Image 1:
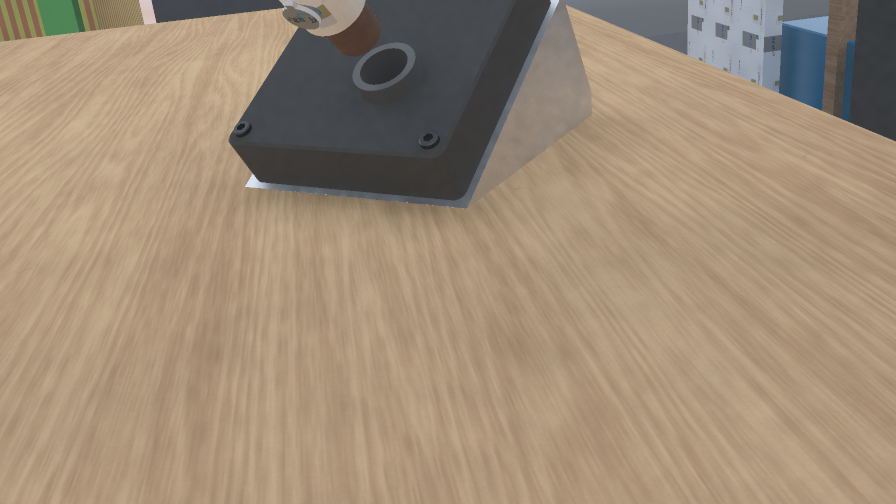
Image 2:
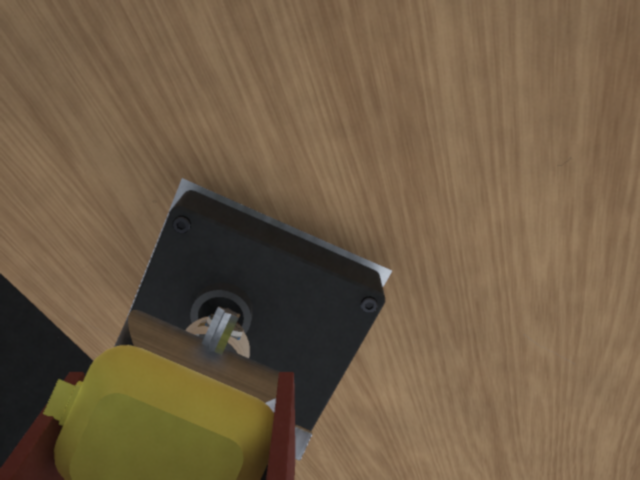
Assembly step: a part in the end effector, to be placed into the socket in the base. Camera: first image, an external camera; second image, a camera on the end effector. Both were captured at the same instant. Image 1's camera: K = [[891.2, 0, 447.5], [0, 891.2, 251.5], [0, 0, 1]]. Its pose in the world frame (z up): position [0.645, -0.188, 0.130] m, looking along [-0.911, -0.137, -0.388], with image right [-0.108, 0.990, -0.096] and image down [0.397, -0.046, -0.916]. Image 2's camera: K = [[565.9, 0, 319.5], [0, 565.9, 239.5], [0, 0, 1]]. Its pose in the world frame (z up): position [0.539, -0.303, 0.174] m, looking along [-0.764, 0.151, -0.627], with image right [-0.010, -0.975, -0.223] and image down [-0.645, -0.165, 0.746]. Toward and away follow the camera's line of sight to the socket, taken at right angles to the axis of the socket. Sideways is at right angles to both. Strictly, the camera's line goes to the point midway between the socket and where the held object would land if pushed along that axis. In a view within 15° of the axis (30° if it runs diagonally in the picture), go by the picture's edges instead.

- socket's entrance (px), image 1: (383, 66)
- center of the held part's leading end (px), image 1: (358, 35)
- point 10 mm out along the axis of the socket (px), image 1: (371, 42)
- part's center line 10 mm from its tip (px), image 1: (343, 17)
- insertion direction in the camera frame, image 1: [0.33, 0.58, 0.74]
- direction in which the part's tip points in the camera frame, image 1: [0.35, 0.31, 0.88]
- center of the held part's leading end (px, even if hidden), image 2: (221, 337)
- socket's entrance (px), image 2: (220, 317)
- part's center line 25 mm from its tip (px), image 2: (210, 358)
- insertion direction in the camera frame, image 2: [0.00, -0.36, 0.93]
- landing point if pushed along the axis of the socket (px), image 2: (227, 317)
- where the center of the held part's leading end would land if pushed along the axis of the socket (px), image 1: (376, 68)
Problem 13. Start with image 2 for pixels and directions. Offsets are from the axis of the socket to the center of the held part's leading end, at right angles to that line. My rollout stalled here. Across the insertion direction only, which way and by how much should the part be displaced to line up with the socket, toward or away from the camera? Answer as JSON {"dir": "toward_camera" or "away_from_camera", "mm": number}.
{"dir": "away_from_camera", "mm": 0.9}
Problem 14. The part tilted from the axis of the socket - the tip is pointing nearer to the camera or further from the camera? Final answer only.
further
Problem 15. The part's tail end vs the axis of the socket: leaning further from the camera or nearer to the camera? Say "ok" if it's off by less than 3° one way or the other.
nearer
